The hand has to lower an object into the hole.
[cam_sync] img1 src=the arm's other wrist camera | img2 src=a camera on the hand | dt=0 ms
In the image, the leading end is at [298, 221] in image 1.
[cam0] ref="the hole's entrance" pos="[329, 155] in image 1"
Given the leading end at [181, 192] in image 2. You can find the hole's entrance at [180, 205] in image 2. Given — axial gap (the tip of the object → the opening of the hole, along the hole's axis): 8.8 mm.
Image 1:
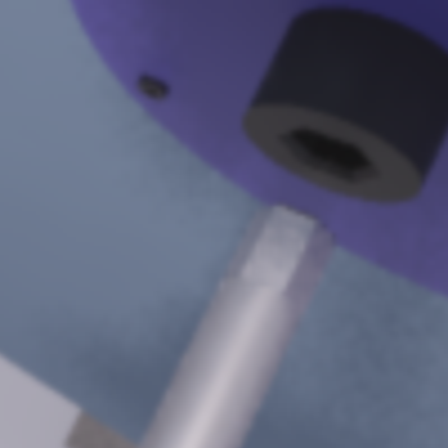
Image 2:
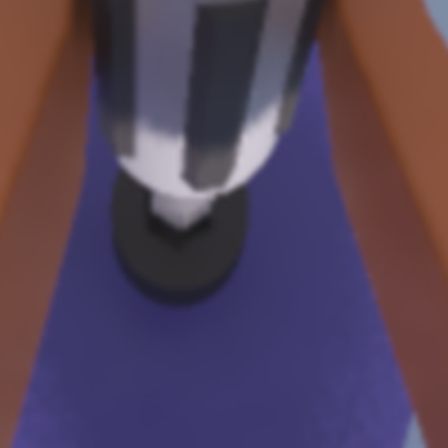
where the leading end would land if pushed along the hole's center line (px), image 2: [179, 207]
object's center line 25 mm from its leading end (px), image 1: [205, 413]
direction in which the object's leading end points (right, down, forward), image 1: [0.46, -0.88, 0.13]
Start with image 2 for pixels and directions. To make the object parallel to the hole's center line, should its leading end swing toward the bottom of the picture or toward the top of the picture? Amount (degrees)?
0°
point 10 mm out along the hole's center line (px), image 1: [292, 230]
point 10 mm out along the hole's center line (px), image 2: [182, 188]
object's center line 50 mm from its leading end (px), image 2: [191, 80]
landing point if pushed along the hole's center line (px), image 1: [330, 156]
